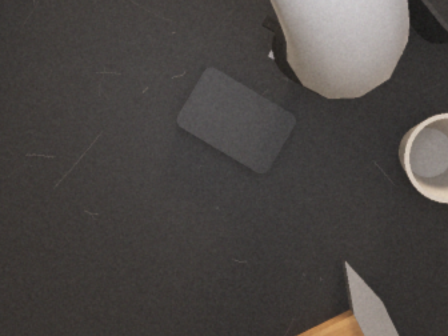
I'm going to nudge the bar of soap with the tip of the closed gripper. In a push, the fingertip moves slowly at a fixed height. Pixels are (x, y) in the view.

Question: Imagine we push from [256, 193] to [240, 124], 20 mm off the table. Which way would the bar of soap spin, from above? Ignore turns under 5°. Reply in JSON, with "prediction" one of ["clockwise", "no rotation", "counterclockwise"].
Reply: {"prediction": "counterclockwise"}
